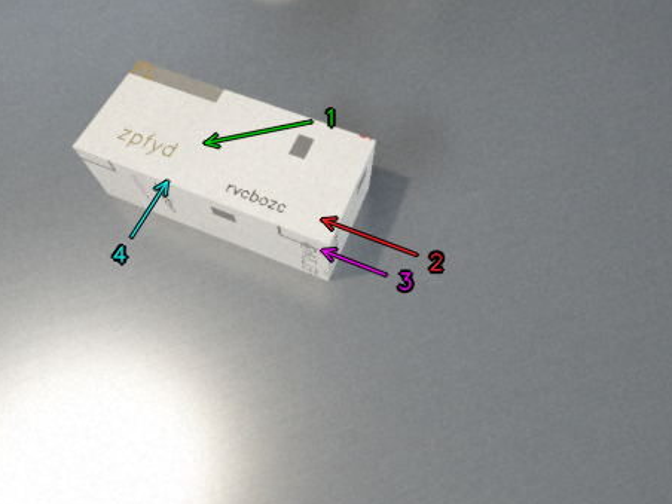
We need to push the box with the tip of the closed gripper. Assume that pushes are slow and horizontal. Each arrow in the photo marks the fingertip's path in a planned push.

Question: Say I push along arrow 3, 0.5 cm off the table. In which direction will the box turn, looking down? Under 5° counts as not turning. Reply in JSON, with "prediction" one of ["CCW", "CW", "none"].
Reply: {"prediction": "none"}
